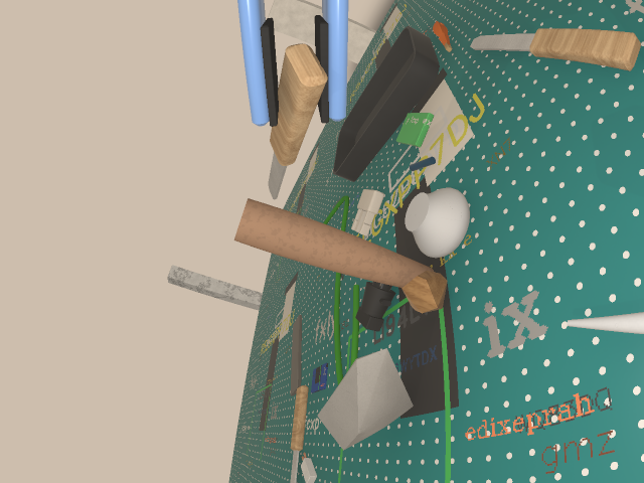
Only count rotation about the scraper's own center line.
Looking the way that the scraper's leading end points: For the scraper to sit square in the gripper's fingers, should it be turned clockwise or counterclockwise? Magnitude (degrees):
Clockwise, 20°
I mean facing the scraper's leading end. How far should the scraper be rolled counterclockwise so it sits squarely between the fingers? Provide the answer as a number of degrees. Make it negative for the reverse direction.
20
